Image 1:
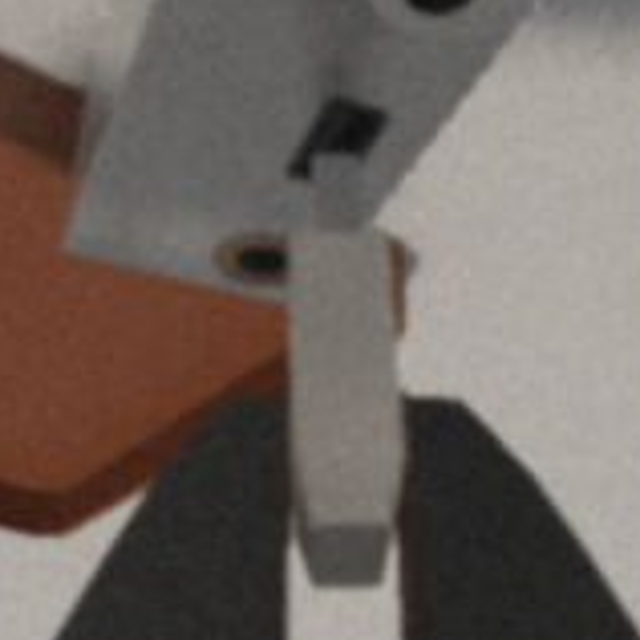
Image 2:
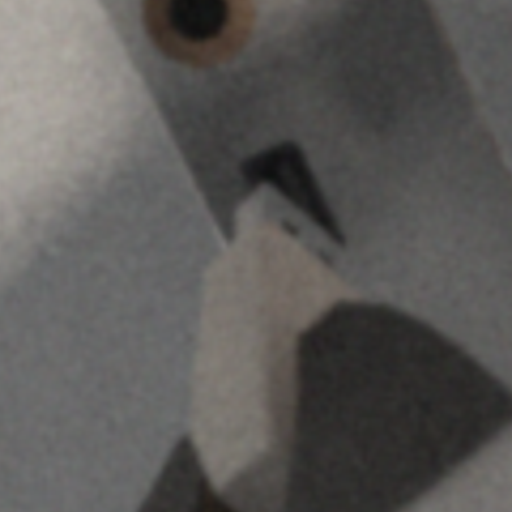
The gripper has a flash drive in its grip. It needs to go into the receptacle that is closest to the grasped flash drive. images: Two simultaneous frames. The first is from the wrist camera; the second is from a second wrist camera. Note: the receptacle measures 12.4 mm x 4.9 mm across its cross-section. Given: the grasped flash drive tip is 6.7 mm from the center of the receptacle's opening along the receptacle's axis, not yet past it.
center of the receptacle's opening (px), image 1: [336, 145]
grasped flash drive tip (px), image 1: [332, 196]
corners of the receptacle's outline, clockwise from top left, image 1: [337, 103], [381, 116], [336, 184], [294, 172]
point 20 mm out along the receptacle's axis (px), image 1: [330, 308]
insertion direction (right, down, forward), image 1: [0.04, -0.88, 0.47]
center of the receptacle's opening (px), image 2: [293, 206]
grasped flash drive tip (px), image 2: [292, 229]
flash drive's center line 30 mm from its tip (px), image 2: [295, 413]
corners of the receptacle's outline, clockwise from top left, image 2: [249, 166], [290, 149], [337, 245], [297, 262]
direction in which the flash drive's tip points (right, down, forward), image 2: [-0.01, -0.38, 0.92]
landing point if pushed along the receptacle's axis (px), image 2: [295, 205]
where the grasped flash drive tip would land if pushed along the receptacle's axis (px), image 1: [334, 145]
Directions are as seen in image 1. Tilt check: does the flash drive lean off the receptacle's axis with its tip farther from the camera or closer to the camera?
farther
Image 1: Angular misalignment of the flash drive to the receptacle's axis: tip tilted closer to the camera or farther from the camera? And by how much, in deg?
farther, 8°
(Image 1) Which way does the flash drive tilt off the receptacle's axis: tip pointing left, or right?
left
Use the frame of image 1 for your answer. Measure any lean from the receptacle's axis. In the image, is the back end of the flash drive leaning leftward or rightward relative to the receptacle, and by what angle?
Rightward, 3°
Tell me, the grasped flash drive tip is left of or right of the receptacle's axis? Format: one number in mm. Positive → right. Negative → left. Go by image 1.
-0.2
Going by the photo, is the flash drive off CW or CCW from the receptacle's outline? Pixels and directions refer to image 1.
It's off 21° CCW.
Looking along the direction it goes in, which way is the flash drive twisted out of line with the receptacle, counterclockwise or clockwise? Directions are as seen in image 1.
It's twisted 21° counterclockwise out of line.
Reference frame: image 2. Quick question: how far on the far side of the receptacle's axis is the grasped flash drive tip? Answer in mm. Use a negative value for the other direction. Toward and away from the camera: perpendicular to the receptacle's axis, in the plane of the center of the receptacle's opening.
-0.1
